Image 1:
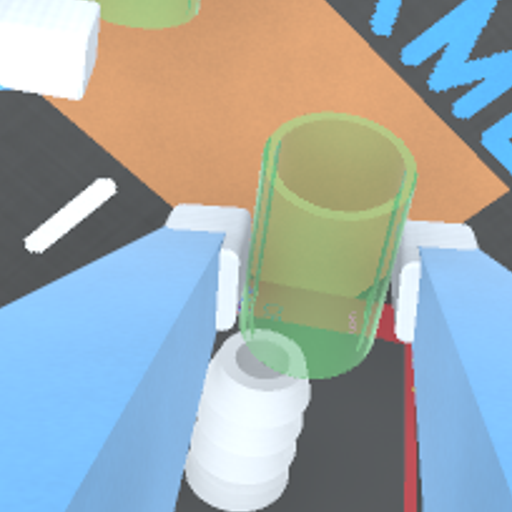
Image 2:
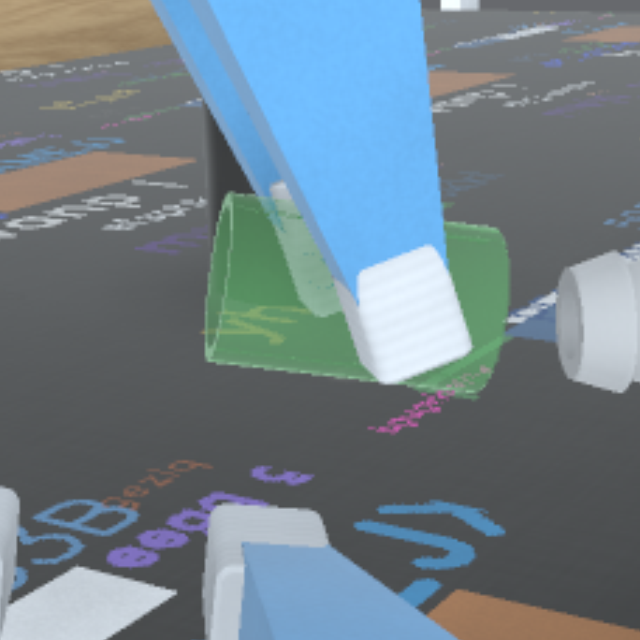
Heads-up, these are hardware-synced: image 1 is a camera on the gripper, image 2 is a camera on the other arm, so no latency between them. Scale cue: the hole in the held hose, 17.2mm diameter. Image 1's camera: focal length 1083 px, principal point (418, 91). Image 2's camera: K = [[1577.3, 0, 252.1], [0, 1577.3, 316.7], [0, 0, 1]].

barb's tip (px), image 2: (569, 324)
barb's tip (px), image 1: (262, 359)
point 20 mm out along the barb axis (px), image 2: (400, 330)
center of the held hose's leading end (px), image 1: (307, 323)
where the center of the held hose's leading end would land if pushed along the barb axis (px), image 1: (296, 368)
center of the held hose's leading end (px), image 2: (484, 310)
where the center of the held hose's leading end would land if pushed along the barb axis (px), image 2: (558, 307)
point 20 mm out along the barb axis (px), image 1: (287, 255)

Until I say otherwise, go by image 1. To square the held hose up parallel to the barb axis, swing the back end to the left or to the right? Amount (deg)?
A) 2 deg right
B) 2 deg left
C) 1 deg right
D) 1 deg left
A
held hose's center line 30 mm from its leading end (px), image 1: (337, 177)
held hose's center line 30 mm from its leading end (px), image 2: (239, 279)

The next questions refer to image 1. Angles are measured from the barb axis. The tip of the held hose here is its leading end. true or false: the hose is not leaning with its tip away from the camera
false

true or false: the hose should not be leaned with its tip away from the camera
true

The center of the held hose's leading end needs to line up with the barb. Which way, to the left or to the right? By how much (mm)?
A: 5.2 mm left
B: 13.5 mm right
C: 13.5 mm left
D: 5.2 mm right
A

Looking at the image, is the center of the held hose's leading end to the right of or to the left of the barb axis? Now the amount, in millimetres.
right, 5.2 mm
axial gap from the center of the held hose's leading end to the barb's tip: 9.1 mm
